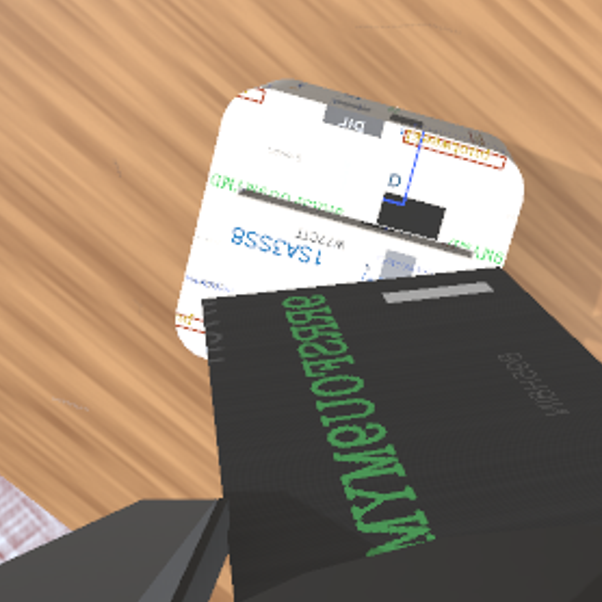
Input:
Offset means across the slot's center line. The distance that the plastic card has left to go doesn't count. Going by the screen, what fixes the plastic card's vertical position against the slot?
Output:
Bring it higher
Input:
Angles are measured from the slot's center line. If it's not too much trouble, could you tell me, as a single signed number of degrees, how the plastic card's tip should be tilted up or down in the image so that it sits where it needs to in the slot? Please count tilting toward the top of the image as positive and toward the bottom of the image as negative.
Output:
-5°
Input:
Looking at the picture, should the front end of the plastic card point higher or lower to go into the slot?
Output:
lower
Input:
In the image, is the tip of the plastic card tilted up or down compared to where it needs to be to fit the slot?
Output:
up
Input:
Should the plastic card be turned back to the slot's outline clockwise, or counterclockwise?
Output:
clockwise
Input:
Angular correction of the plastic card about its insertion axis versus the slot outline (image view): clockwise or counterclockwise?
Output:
clockwise
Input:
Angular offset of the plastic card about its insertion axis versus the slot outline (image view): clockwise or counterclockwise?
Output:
counterclockwise
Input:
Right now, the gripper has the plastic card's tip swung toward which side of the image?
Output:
Left
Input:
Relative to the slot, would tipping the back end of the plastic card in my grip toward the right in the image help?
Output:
No
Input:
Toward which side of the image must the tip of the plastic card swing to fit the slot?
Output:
Right
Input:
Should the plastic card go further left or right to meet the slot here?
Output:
left
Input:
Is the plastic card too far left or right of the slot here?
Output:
right
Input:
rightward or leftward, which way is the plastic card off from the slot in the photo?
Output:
rightward
